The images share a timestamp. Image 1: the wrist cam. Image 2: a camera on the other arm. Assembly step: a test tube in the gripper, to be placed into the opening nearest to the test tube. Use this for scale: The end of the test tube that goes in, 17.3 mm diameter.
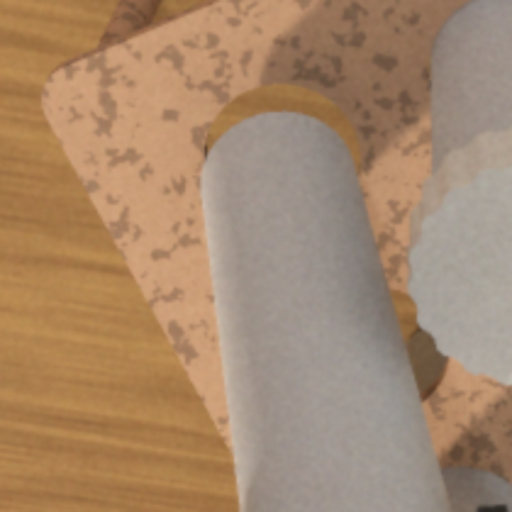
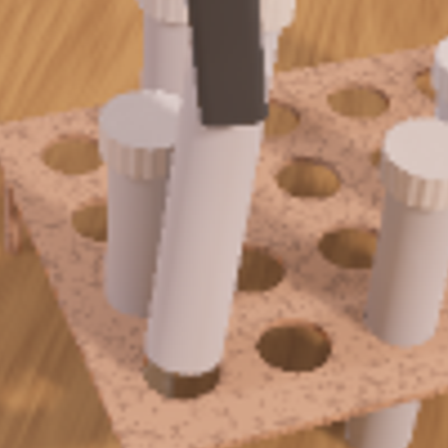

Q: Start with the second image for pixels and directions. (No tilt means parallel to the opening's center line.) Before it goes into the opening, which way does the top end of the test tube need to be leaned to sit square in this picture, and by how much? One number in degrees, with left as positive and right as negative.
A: 5°

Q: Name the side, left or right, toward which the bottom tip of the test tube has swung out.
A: left

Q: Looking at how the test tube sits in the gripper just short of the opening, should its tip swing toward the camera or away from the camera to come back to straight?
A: Its tip should swing 9° away from the camera.

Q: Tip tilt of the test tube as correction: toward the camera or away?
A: As correction, the tip should be tilted 9° away from the camera.
